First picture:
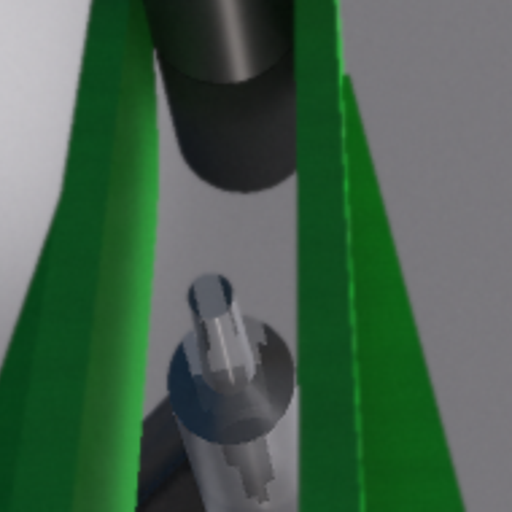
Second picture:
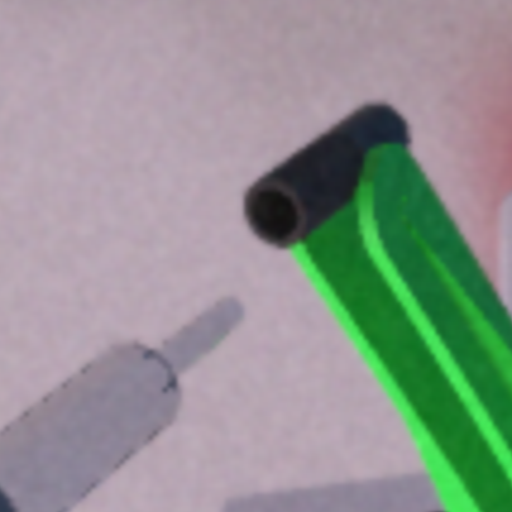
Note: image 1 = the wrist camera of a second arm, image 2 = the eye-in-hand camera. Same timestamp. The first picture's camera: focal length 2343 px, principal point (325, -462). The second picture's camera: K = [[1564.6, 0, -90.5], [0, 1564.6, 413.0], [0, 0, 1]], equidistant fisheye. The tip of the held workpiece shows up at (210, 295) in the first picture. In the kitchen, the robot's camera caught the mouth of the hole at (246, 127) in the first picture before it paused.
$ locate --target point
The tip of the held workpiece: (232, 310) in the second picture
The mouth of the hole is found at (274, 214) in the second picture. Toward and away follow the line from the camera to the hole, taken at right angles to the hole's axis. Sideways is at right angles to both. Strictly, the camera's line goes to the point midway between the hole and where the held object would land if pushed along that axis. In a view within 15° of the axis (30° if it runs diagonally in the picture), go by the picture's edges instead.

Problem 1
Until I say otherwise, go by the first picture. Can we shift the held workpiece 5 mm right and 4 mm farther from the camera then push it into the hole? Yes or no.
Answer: Yes. It's already straight, so go ahead.

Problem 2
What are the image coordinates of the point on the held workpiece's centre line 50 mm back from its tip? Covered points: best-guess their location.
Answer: (255, 474)

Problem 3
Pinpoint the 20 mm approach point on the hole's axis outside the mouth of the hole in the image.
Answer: (264, 229)

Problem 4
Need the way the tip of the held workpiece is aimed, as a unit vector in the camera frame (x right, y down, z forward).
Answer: [-0.04, -0.59, -0.80]

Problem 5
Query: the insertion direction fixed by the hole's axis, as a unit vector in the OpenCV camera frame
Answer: [-0.04, -0.59, -0.80]

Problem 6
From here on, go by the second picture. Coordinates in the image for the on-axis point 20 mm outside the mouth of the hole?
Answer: (196, 273)

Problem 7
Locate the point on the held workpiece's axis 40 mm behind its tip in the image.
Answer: (33, 471)

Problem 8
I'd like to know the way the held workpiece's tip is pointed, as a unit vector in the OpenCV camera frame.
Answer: [0.64, -0.45, 0.63]

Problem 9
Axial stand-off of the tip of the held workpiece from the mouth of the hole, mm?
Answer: 21 mm

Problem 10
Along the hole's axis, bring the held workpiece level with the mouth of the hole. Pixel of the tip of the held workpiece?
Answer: (311, 244)

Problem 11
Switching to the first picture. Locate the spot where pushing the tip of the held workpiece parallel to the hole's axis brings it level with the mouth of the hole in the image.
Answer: (185, 193)

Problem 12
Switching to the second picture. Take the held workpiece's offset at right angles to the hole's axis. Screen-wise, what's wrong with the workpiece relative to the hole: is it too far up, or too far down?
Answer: It's too far down on the screen.

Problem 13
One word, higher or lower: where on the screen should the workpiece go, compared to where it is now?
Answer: higher
